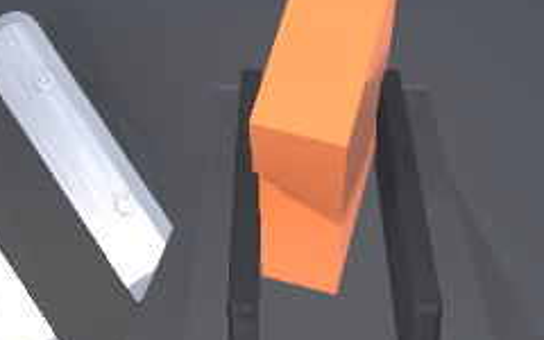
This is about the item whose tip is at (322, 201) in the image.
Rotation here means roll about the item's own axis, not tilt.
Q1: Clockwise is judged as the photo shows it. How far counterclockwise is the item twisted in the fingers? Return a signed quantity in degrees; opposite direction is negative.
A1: -16

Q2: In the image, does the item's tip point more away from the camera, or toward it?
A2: Away

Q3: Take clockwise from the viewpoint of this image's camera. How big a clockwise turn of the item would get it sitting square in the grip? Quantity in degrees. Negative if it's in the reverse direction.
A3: -16
